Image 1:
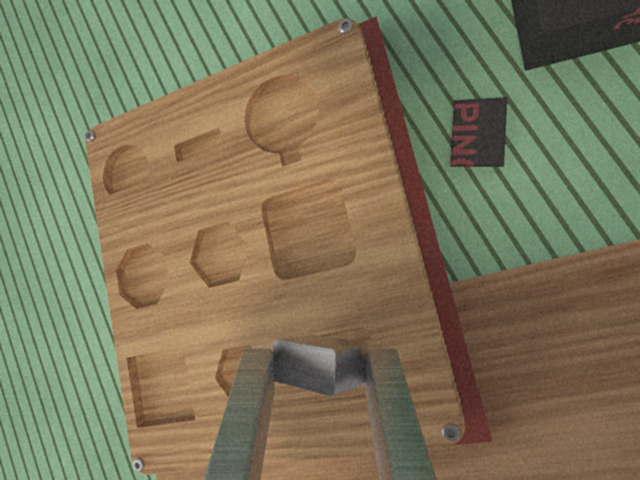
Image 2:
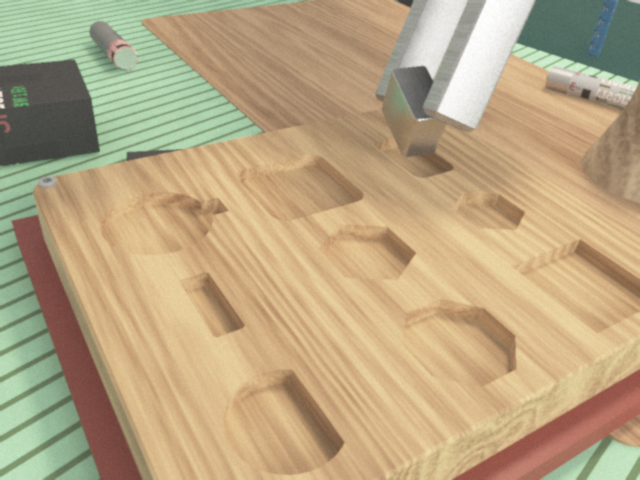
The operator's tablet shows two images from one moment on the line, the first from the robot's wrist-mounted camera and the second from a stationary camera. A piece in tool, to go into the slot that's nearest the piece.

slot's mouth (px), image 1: x=335, y=357
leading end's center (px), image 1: x=336, y=357
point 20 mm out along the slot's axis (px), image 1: x=320, y=372
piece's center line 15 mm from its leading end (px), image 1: x=311, y=363
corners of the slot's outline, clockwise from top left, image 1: x=293, y=340, x=368, y=325, x=380, y=376, x=303, y=388
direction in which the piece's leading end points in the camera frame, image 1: [0.60, 0.12, 0.79]
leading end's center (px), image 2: x=407, y=130
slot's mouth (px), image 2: x=413, y=155
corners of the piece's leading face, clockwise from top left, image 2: x=380, y=108, x=412, y=103, x=436, y=153, x=402, y=158
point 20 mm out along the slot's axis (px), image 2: x=422, y=108
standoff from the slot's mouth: 10 mm
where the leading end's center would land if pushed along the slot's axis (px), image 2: x=404, y=152
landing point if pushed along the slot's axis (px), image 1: x=342, y=351
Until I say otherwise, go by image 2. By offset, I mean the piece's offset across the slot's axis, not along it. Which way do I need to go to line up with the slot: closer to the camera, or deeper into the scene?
Closer to the camera.
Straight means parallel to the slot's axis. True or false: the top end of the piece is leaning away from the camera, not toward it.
False
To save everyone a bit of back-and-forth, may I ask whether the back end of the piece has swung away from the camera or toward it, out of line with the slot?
Toward
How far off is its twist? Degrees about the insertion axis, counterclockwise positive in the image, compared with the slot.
-14
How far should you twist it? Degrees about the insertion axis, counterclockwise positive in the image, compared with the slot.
+14
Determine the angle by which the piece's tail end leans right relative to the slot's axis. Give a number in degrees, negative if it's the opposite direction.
6
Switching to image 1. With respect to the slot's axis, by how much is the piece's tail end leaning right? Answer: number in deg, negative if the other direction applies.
-20
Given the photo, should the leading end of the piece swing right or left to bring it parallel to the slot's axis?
left
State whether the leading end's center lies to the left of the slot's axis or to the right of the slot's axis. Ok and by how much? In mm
3 mm right
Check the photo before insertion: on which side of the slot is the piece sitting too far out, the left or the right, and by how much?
The right, 3 mm
